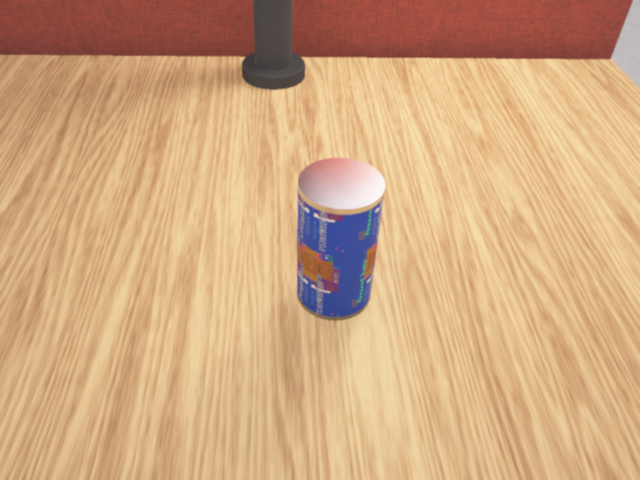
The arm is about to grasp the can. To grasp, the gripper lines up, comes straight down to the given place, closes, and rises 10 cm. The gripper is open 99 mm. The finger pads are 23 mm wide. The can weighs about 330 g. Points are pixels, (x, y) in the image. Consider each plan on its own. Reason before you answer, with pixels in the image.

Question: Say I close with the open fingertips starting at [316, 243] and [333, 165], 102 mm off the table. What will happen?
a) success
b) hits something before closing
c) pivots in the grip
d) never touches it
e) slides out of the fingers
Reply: Way in: clear.
The fingers overlap it by 20 mm from their tips.
Width at the pads: 65 mm
Once gripped, the pads press on it head-on.
Weight: about 330 g
Center of mass: [337, 241], 11 mm horizontally from the middle of where it's gripped
The pads can hold that.
Answer: a

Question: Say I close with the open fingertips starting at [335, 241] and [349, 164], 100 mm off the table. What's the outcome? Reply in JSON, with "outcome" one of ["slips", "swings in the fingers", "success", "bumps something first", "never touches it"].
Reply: Way in: clear.
The fingers overlap it by 22 mm from their tips.
Width at the pads: 66 mm
Once gripped, the pads press on it head-on.
Weight: about 330 g
Center of mass: [337, 241], 2 mm horizontally from the middle of where it's gripped
The pads can hold that.
Answer: {"outcome": "success"}
